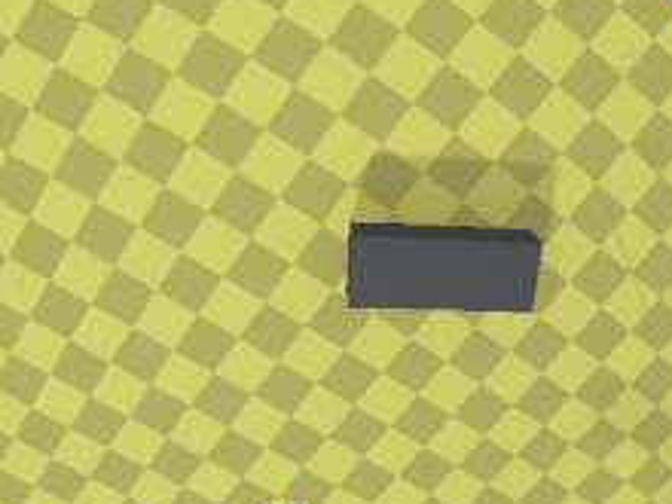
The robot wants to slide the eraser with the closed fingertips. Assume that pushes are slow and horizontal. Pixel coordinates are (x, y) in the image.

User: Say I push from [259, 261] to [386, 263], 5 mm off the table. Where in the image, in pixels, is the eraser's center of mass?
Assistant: [442, 267]

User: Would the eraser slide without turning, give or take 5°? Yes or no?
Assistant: Yes
